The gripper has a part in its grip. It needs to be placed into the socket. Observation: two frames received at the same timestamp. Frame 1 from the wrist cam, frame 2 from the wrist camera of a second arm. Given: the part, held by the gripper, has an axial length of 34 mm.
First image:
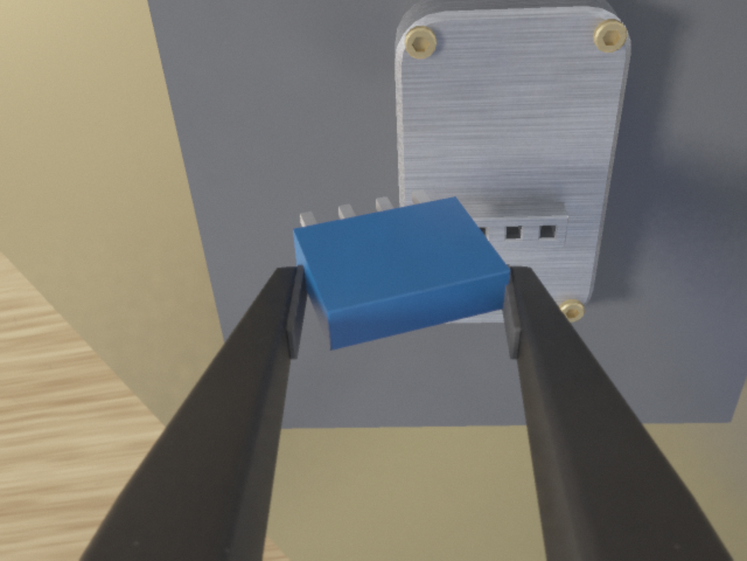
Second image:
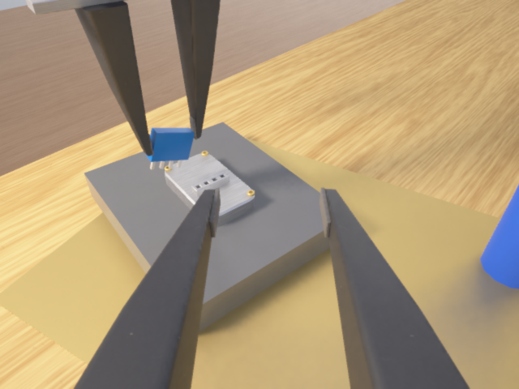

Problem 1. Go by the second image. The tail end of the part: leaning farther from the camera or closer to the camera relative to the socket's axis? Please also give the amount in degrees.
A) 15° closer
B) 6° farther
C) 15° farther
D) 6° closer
B
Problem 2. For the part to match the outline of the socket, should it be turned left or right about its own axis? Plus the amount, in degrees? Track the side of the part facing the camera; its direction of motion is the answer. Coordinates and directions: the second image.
Right, 1°
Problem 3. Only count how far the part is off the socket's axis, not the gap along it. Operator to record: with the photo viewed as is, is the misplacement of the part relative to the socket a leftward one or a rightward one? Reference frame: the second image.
Leftward
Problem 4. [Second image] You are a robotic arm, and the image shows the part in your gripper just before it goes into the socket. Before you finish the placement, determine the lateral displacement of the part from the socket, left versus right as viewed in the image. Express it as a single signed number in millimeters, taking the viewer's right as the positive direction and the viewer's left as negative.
-35 mm
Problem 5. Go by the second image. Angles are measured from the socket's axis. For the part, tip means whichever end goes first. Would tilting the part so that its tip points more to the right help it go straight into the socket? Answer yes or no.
yes
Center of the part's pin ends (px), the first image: x=362, y=206
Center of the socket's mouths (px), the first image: x=496, y=234
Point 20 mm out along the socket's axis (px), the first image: x=506, y=286
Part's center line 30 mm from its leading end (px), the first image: x=413, y=296
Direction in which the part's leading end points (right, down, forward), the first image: [-0.32, -0.60, 0.74]
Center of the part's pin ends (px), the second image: x=165, y=167
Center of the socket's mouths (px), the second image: x=210, y=181
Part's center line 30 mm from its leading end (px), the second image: x=172, y=134
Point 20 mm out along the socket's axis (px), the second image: x=208, y=161
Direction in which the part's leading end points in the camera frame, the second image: [-0.30, 0.82, 0.48]
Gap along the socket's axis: 16 mm
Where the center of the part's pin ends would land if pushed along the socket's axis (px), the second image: x=168, y=183
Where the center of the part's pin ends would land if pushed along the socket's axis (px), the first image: x=365, y=167
